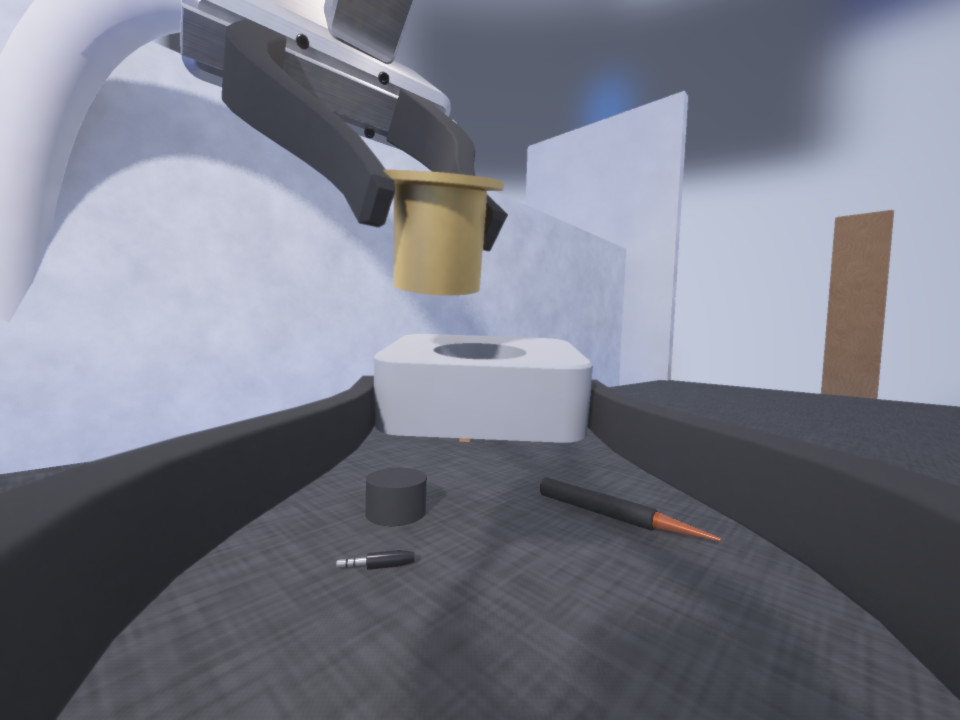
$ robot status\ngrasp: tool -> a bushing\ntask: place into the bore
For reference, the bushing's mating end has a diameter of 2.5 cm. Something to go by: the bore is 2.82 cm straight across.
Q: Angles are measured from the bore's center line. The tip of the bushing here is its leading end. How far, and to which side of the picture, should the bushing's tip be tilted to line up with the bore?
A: 2° to the right
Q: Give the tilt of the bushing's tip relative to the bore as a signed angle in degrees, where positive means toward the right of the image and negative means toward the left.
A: -2°
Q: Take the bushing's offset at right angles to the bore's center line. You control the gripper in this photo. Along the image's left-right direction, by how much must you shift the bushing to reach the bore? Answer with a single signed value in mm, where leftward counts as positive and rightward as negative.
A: -13.1 mm
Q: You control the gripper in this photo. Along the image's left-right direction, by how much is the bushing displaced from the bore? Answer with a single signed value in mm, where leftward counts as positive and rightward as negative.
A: +13.1 mm
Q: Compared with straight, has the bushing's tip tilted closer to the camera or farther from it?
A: Farther from the camera.
